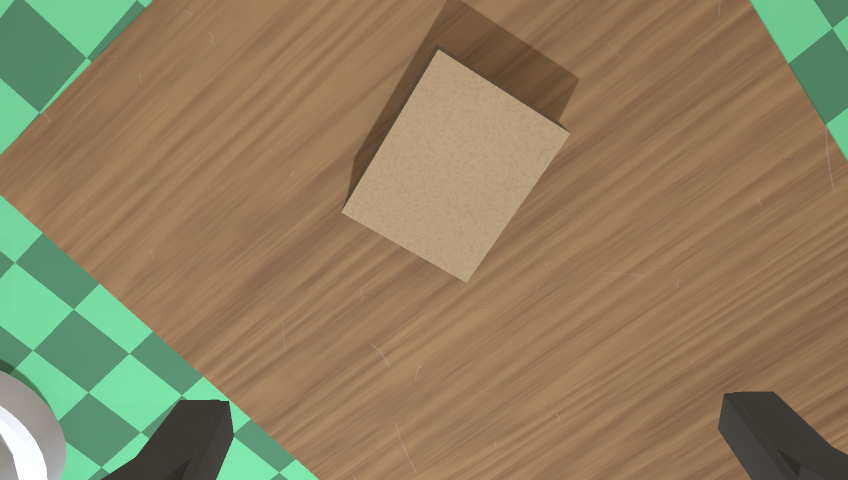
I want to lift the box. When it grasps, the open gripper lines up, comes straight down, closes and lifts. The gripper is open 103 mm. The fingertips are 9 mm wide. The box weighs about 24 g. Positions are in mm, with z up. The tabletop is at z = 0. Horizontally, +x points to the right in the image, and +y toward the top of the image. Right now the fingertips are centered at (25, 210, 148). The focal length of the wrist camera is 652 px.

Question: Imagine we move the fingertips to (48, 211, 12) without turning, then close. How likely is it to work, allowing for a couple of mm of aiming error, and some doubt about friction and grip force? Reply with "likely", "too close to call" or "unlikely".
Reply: unlikely
